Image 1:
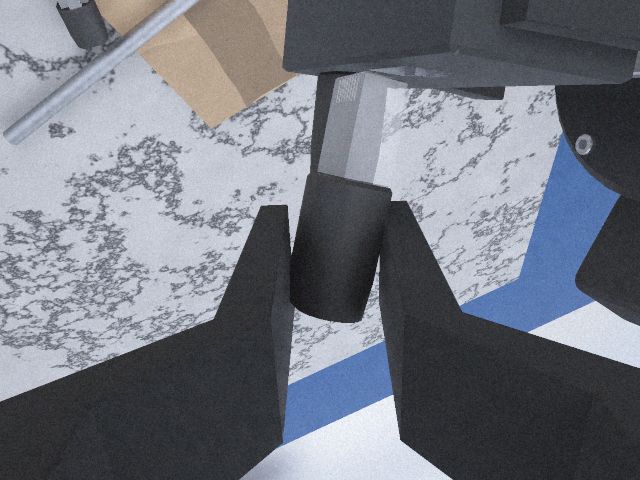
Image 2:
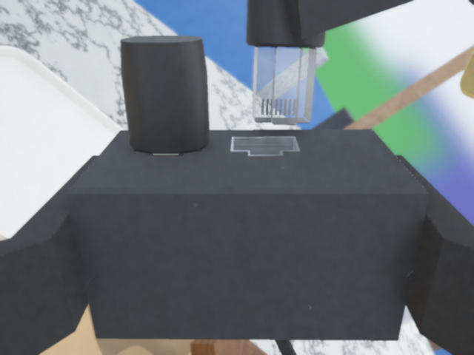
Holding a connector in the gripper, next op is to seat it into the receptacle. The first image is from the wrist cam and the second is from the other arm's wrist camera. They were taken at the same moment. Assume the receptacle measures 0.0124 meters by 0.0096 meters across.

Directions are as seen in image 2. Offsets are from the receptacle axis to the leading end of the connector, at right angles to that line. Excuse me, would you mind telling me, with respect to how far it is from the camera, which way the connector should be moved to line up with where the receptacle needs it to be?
Nearer the camera

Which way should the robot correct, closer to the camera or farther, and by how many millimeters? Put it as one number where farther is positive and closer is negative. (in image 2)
-8.2 mm

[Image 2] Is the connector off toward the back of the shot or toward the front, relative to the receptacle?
Toward the back

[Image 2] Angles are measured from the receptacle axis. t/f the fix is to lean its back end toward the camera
true

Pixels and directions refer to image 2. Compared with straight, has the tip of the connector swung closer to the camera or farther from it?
closer

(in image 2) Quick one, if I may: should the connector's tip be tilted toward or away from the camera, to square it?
Away

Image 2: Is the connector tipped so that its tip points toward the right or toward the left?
Its tip points toward the left.

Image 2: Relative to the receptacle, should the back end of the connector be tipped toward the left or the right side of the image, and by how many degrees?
Toward the left side, 2 degrees

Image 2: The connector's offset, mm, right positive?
3.1 mm
